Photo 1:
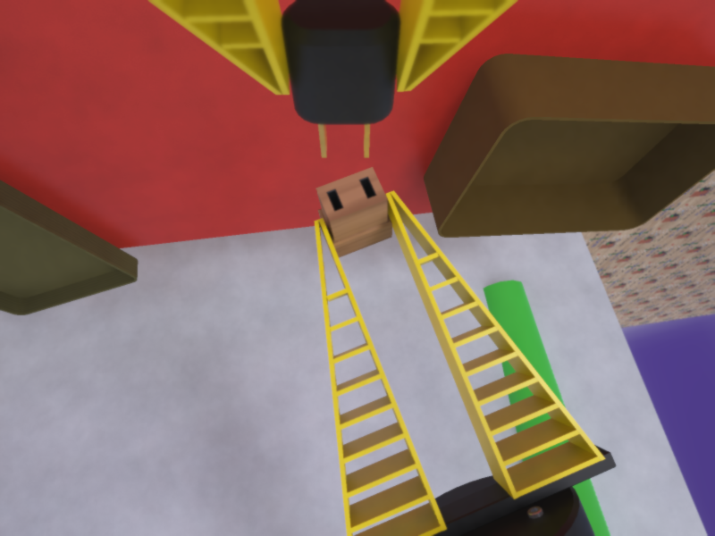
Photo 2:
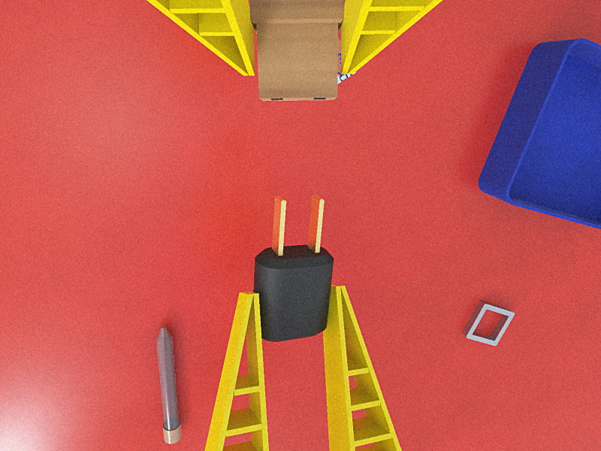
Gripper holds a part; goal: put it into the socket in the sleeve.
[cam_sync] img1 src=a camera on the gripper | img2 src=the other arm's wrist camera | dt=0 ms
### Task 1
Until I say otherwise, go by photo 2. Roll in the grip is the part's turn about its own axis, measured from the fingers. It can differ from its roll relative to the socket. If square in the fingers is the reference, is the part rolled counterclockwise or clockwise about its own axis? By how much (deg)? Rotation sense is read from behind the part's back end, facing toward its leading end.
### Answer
2 deg clockwise
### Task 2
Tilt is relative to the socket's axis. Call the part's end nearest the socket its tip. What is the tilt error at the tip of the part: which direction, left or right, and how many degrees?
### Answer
Right, 5°
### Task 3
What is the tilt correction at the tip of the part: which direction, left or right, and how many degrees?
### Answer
Left, 5°
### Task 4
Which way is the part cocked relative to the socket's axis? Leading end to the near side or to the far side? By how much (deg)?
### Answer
4 deg to the near side
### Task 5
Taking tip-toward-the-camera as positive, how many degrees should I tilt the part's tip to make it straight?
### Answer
-4 degrees
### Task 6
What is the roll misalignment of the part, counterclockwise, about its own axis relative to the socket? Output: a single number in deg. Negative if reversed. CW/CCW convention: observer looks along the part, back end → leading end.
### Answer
-22
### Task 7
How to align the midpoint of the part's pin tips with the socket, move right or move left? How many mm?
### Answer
0.0 mm
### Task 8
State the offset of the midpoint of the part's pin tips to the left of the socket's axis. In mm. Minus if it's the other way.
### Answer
0.0
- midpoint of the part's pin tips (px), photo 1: (345, 149)
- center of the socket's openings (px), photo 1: (351, 193)
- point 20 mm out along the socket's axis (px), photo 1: (347, 165)
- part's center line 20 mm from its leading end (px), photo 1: (343, 102)
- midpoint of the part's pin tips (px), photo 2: (299, 197)
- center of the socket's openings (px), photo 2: (298, 99)
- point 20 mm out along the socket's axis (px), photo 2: (299, 166)
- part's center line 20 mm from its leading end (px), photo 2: (295, 256)
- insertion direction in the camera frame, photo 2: [-0.01, -0.97, -0.22]
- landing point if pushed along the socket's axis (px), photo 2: (298, 98)
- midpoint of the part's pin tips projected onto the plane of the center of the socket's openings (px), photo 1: (351, 194)
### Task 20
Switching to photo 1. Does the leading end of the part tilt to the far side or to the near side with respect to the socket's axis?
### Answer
near side
